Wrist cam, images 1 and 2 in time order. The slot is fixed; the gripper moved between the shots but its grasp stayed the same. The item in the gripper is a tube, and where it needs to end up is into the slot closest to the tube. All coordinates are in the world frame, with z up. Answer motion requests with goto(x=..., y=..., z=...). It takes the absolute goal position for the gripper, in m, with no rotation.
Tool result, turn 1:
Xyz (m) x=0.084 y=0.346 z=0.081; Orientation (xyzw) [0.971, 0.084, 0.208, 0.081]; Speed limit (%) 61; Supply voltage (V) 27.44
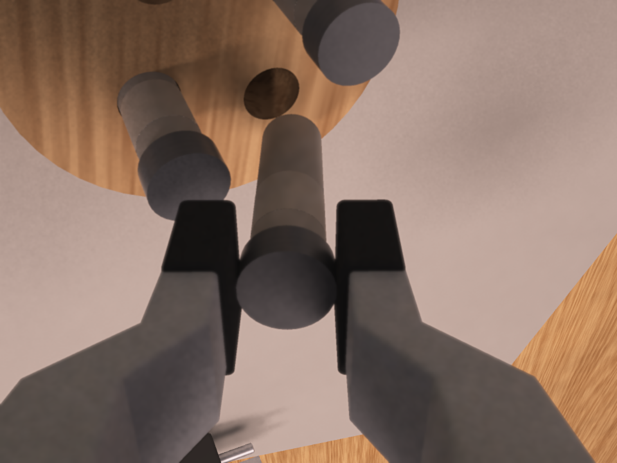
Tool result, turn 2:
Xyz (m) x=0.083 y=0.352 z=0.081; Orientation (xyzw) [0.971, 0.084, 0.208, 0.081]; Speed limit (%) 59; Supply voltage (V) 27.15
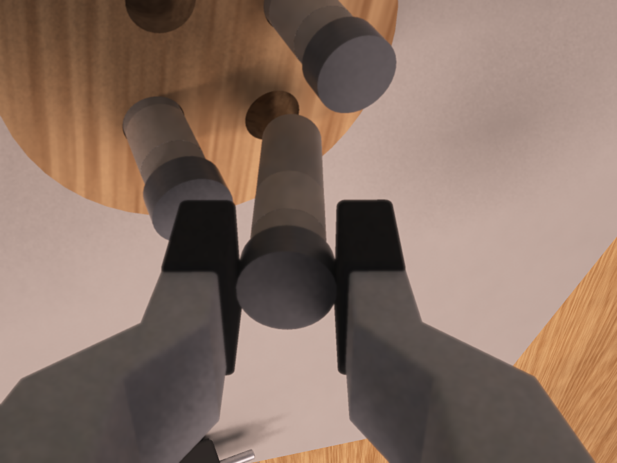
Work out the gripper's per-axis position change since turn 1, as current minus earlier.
x=-0.001 y=0.006 z=0.000

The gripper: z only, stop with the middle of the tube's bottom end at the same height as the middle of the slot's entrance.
goto(x=0.083, y=0.352, z=0.069)

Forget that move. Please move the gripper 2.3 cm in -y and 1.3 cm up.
goto(x=0.083, y=0.329, z=0.094)

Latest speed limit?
59%
